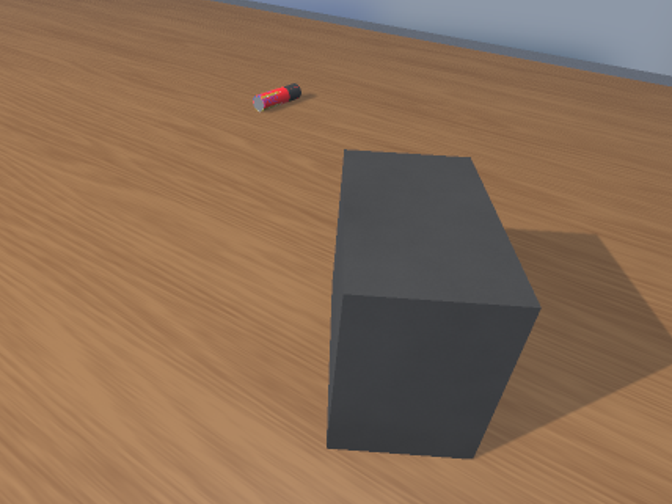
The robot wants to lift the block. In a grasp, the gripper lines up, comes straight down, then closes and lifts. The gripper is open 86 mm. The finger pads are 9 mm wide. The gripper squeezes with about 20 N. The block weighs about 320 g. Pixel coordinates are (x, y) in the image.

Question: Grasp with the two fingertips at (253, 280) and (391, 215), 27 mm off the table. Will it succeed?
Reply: No
